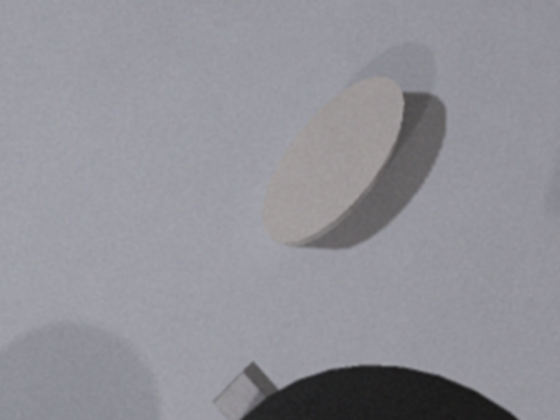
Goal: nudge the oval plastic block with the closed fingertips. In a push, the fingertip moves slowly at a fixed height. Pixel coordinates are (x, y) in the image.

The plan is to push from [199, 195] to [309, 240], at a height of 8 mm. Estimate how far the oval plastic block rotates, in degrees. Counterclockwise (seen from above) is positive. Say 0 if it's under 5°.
24
